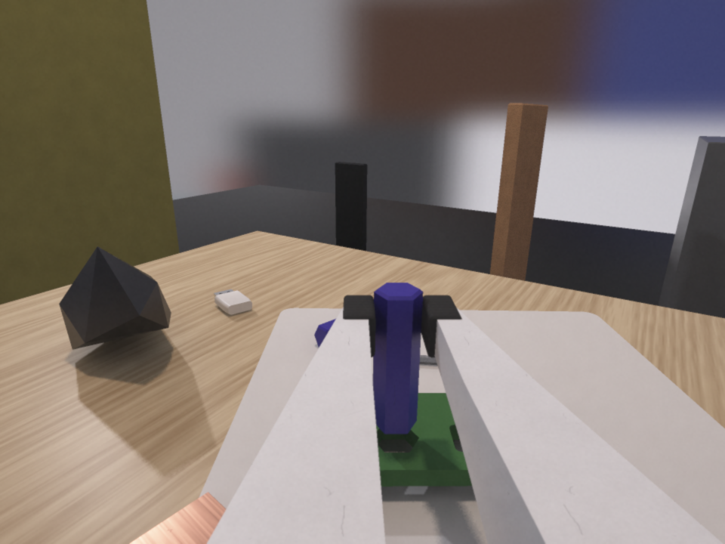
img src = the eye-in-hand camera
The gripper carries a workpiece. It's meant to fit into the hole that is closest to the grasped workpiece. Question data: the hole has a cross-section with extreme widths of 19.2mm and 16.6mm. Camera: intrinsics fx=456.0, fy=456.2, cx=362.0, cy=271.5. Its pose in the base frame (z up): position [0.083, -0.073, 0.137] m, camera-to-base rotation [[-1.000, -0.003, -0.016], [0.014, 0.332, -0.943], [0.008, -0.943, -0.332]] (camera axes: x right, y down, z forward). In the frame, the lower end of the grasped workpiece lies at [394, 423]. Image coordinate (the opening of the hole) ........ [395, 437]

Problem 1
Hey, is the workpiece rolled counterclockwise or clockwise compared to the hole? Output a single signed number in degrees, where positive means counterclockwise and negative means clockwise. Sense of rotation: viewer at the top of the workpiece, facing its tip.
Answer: 0
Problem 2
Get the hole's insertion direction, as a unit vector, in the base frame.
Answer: [0.00, 0.00, -1.00]
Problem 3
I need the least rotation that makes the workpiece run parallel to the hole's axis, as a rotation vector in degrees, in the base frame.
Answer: [0, 0, 0]
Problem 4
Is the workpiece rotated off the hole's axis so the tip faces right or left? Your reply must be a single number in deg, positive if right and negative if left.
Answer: 0
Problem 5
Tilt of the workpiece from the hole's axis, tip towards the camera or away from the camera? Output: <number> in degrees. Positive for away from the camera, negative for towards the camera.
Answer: 0
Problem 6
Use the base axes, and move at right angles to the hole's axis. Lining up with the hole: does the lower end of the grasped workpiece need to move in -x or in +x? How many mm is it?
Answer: 0.6 mm -x
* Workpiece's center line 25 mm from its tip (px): [396, 367]
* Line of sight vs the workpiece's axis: 52°
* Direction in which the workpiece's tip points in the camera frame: [0.00, 0.94, 0.33]
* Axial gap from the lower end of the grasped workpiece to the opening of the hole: 7.1 mm
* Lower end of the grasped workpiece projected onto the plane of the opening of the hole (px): [393, 437]
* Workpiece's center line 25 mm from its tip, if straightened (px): [396, 367]
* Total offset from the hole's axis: 0.6 mm
